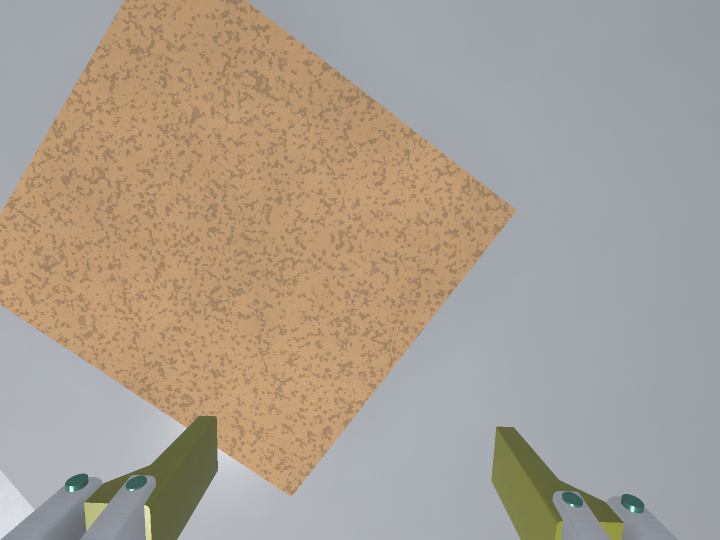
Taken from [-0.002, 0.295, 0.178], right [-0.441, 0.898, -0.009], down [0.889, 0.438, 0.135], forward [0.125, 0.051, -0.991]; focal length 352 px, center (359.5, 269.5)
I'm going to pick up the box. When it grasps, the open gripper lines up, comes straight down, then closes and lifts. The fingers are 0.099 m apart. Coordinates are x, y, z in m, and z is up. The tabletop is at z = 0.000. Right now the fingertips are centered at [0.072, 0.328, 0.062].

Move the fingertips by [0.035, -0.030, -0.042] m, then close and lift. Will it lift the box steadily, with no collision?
No.
